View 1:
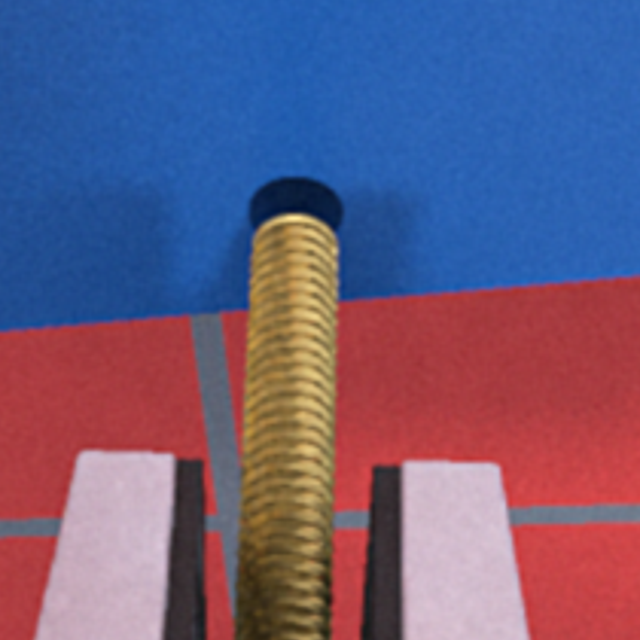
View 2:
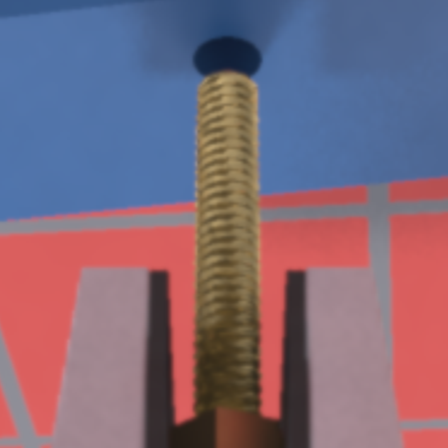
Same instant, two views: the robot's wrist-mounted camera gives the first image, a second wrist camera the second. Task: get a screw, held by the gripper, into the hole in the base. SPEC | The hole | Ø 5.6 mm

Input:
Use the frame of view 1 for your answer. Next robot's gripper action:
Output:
It's lined up and straight, so guide it straight in.
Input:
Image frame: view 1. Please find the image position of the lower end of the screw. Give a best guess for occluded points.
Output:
x=294, y=242
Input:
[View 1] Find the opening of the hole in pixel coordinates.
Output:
x=295, y=212
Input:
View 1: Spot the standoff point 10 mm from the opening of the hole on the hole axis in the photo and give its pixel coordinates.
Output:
x=292, y=335
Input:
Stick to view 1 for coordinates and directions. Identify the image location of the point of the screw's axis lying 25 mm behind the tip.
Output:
x=284, y=591
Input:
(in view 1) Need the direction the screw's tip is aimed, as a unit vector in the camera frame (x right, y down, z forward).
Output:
[0.03, -0.76, 0.65]
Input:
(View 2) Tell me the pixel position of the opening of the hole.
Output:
x=227, y=60
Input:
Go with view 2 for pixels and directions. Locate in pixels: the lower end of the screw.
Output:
x=227, y=89
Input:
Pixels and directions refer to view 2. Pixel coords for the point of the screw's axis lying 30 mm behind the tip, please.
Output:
x=227, y=413
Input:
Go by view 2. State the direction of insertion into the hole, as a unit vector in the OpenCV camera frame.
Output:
[0.00, -0.81, 0.58]
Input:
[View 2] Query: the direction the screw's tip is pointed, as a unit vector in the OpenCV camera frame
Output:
[0.00, -0.81, 0.59]
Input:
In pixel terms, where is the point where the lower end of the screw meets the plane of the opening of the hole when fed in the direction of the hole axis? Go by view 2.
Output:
x=227, y=62
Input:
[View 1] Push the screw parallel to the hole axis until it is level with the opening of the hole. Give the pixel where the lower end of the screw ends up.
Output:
x=295, y=208
